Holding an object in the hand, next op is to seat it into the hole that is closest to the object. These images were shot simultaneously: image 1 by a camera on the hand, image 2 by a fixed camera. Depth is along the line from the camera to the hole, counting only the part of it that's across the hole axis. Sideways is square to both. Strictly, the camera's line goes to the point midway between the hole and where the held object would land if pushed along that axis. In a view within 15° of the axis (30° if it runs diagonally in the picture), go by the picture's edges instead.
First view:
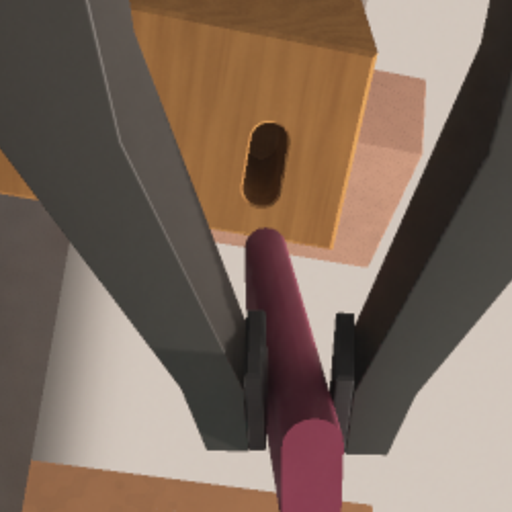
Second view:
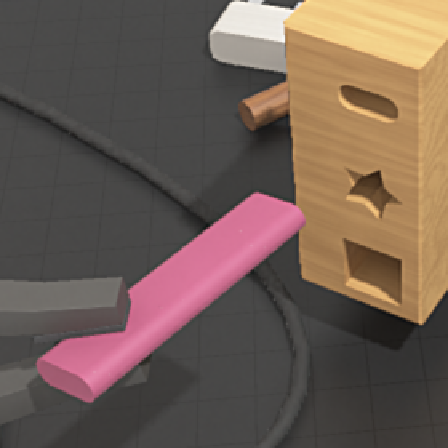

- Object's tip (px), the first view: [265, 277]
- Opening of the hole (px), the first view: [265, 166]
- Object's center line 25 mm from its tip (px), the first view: [277, 328]
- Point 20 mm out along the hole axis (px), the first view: [265, 201]
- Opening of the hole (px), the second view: [368, 103]
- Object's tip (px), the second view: [278, 210]
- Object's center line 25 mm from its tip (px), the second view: [214, 260]
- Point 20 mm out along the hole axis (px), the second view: [333, 141]
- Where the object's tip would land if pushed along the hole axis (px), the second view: [373, 104]
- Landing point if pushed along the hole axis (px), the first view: [264, 173]

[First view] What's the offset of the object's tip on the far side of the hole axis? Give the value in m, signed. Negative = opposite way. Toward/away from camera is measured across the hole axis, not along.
0.0017

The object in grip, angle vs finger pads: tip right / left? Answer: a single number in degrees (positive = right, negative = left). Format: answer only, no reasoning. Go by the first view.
-6.7

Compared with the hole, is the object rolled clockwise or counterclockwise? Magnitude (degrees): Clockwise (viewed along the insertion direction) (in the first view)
9.7° counterclockwise

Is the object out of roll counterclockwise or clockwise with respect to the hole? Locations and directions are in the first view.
Counterclockwise

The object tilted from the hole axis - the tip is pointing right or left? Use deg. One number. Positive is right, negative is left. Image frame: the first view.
-4.3

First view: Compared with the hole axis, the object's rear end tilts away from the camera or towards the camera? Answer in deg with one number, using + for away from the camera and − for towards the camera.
-6.7

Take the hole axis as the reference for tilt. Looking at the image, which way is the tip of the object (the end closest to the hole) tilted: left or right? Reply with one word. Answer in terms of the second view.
right

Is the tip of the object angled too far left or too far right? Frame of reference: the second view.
Too far right
